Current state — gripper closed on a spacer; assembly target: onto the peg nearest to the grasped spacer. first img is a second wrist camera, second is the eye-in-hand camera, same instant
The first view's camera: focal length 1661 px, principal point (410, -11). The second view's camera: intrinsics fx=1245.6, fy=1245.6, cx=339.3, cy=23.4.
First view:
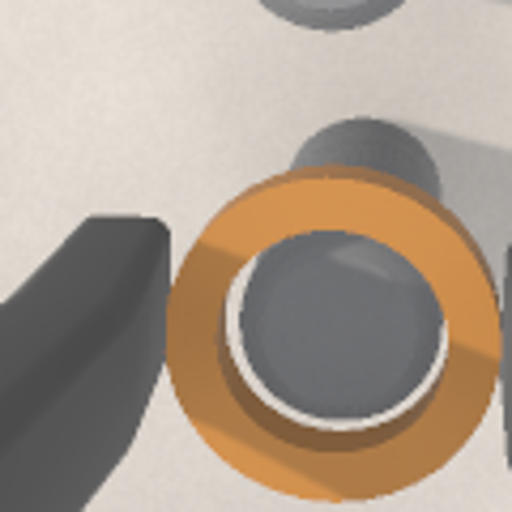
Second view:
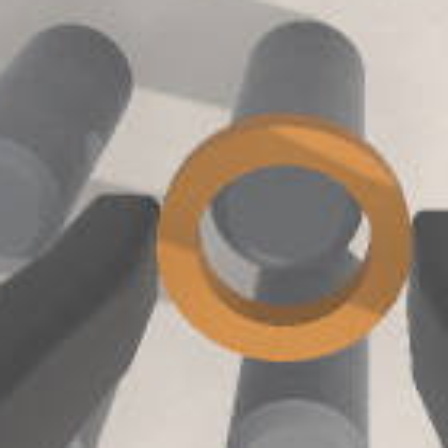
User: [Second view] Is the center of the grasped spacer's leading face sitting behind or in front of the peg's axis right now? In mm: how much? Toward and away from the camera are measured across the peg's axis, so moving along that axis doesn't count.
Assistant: behind, 1 mm
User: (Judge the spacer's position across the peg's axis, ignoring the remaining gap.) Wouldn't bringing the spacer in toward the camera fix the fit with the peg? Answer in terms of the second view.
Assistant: Yes
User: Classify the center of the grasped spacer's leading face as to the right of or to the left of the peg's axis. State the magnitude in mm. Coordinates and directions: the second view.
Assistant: 0 mm
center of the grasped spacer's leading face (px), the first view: (337, 323)
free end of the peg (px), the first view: (339, 332)
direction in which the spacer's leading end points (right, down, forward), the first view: [0.06, -0.15, 0.99]
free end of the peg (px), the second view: (285, 210)
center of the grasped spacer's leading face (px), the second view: (285, 229)
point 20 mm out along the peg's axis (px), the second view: (271, 307)
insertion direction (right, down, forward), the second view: [0.02, -0.28, 0.96]
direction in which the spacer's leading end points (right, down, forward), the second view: [-0.02, -0.27, 0.96]
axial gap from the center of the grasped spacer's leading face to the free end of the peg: 2 mm
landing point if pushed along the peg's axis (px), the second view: (286, 221)
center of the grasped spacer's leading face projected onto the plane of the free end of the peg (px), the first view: (338, 316)
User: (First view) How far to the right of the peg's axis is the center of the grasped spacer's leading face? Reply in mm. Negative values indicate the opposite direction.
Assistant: 0
